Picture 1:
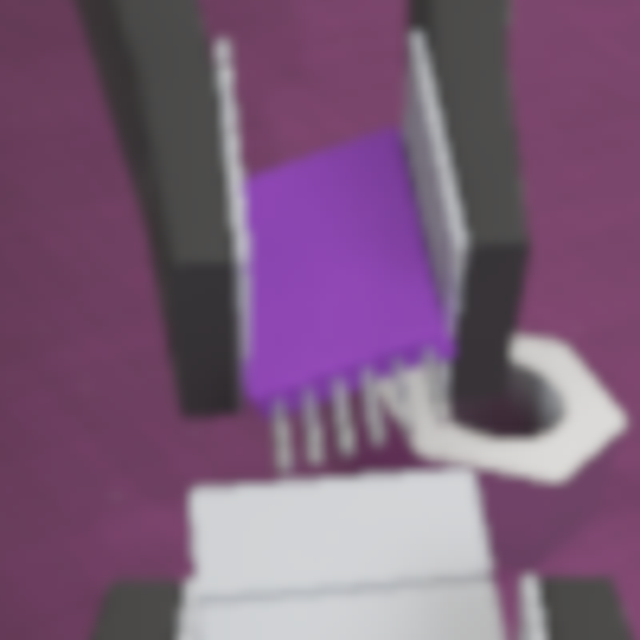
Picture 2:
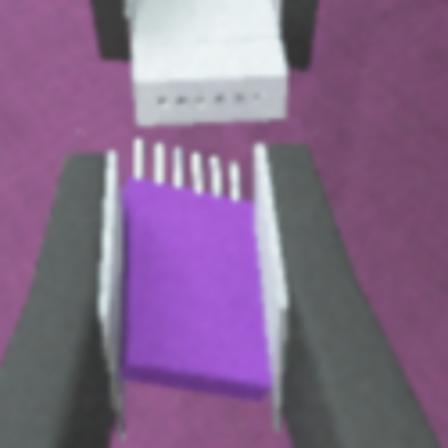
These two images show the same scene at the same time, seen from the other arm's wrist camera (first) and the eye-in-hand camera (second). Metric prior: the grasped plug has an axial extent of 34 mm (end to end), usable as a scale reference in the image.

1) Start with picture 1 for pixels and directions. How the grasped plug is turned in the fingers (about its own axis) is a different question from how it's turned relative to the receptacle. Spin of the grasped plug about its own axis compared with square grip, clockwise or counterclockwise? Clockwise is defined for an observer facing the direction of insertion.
clockwise
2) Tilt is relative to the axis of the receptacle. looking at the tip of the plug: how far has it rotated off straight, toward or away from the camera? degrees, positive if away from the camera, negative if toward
-6°
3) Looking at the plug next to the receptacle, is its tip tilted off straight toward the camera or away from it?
Its tip is tilted off toward the camera.
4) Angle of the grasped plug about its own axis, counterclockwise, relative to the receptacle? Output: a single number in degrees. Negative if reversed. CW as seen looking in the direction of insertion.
-22
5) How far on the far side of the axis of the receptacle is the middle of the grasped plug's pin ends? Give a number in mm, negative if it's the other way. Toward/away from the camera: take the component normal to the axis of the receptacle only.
+3
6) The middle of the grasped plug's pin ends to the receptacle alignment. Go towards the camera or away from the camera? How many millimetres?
3 mm towards
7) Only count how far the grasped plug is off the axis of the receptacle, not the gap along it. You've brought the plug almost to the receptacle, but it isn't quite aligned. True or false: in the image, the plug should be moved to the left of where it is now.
True
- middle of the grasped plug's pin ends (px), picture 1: (363, 448)
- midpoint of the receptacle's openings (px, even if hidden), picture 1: (330, 509)
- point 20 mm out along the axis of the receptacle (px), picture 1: (303, 300)
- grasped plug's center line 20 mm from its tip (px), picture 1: (335, 273)
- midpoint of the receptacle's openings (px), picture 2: (210, 100)
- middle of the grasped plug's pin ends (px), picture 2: (187, 154)
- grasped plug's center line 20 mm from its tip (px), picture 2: (192, 277)
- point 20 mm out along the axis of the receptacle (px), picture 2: (219, 200)
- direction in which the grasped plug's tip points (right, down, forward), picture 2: [-0.01, -0.66, 0.75]
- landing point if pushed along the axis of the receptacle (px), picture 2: (186, 119)
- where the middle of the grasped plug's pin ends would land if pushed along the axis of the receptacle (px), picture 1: (375, 528)
